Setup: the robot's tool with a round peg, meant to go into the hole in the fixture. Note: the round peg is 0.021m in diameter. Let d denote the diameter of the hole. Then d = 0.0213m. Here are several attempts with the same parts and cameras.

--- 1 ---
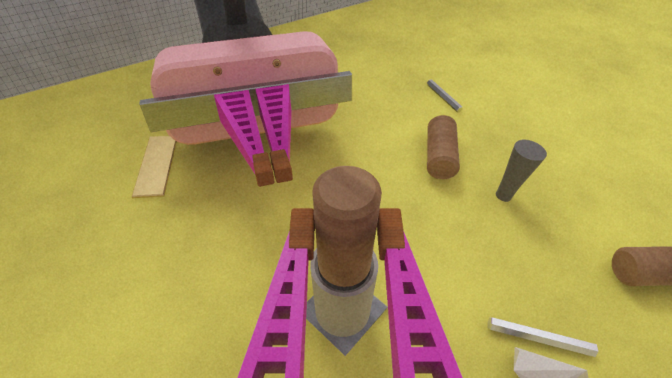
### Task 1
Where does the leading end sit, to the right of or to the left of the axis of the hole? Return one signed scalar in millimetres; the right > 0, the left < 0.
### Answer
0.0
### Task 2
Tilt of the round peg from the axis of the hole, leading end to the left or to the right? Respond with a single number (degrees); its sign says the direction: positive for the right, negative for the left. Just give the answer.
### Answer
0
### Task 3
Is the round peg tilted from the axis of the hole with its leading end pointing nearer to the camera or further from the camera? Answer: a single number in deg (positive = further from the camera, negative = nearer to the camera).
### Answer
0
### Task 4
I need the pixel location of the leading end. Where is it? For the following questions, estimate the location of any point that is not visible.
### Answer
(344, 264)
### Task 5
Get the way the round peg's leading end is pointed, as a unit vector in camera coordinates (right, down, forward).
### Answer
[0.00, 0.62, 0.78]

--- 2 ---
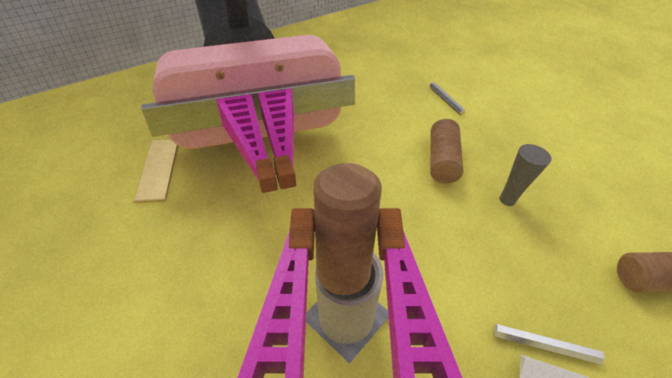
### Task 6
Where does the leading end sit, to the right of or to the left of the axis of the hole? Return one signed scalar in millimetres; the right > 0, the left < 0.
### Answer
-2.2
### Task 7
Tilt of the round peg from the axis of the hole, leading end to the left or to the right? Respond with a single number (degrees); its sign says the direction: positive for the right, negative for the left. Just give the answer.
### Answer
0
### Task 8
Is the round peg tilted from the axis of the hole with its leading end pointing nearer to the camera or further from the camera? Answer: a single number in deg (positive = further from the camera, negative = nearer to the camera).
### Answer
-8
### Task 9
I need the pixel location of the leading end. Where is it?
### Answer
(343, 273)
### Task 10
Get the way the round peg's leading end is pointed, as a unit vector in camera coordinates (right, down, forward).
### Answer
[-0.01, 0.73, 0.68]

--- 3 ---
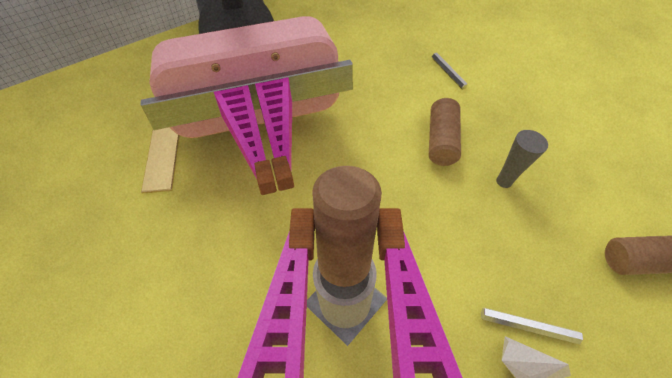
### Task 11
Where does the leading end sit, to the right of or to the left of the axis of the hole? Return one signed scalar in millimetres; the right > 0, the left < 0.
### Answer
-0.1
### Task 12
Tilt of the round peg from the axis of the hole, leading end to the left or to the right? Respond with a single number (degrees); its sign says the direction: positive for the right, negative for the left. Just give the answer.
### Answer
-2
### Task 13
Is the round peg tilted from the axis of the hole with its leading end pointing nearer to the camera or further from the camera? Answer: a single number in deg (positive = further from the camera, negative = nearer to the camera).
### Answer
-8
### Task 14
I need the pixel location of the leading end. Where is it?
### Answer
(344, 264)
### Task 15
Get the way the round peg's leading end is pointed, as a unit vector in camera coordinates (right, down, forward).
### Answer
[0.00, 0.62, 0.78]

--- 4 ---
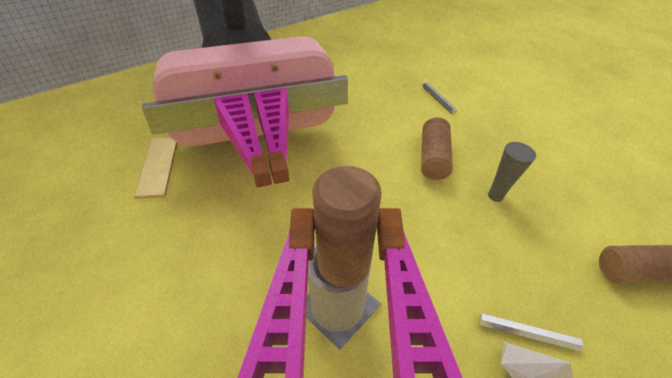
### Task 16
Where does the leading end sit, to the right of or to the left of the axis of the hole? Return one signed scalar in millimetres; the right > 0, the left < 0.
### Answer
2.5
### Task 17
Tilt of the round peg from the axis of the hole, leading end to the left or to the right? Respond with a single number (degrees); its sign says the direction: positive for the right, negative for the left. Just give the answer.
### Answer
0
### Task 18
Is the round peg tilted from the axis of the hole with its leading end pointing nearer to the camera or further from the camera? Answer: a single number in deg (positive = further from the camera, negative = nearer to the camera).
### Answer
0
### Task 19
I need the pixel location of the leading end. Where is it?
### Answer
(344, 264)
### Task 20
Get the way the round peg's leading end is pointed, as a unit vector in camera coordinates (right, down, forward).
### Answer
[0.00, 0.62, 0.78]
